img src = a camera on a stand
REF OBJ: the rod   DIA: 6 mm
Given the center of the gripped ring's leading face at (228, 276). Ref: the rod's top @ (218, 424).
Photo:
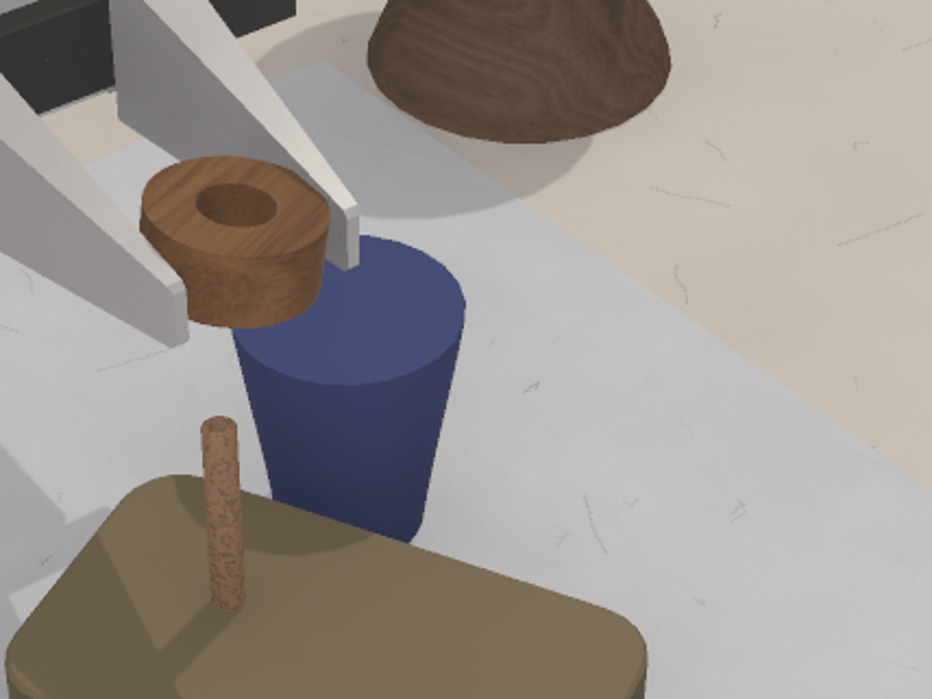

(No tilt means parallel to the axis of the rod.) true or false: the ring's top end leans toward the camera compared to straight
false
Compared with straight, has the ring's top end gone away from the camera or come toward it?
Away
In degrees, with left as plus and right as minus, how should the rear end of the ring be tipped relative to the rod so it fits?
+7°
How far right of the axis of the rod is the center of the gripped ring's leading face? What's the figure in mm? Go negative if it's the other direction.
+2.9
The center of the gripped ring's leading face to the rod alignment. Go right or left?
left
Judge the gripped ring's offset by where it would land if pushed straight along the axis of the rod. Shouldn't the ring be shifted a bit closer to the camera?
Yes
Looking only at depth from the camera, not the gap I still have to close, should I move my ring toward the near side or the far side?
Toward the near side.
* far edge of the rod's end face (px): (218, 415)
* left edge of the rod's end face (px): (206, 424)
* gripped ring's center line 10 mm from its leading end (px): (234, 223)
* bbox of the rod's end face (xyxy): [206, 415, 231, 432]
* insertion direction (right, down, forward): [-0.01, 0.77, 0.63]
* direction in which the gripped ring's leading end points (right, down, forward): [-0.13, 0.82, 0.56]
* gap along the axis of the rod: 27.2 mm
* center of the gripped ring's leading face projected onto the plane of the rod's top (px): (235, 405)
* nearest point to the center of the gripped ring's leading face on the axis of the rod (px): (211, 295)
